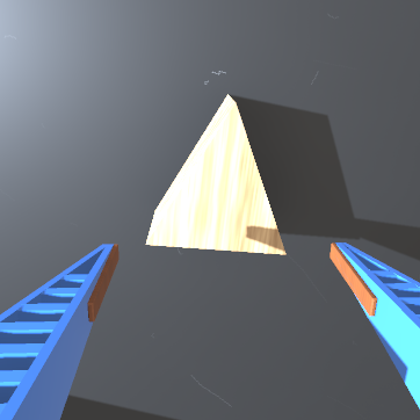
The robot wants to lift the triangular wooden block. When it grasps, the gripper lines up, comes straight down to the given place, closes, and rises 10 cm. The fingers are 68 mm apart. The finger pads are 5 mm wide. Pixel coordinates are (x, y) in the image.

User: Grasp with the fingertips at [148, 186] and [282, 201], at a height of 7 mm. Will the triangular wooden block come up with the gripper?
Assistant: Yes
